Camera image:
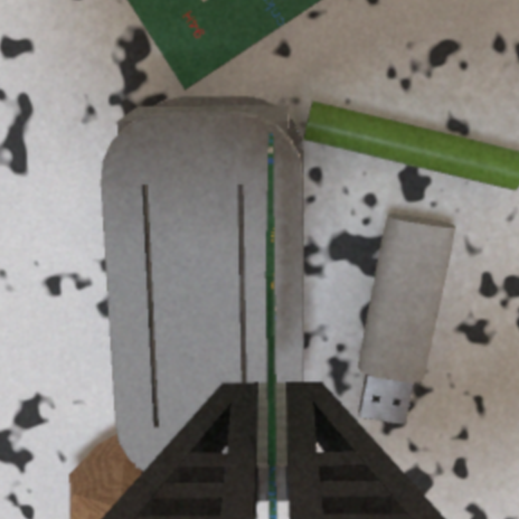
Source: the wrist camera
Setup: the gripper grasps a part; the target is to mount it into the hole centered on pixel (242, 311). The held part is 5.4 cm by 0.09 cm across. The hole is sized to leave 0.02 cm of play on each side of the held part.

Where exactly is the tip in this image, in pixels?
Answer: (272, 275)

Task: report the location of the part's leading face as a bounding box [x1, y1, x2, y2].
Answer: [268, 140, 276, 398]

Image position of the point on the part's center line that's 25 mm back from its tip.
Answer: (272, 320)

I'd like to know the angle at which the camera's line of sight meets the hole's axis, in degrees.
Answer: 17

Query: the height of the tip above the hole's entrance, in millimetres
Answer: 23.2

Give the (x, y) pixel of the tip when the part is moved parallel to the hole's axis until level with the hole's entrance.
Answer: (275, 248)

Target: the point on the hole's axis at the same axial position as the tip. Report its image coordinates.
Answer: (236, 344)

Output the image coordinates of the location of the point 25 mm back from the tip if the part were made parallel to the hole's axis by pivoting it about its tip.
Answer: (268, 312)

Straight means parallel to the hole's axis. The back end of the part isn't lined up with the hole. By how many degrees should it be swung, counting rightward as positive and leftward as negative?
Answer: -2°

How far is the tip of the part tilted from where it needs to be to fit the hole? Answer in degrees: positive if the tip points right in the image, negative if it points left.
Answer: -2°

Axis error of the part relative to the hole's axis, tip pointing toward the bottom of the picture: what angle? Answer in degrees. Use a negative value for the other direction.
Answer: -3

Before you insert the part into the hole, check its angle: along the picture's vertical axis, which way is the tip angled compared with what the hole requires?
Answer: Up

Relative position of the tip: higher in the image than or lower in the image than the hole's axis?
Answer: Higher
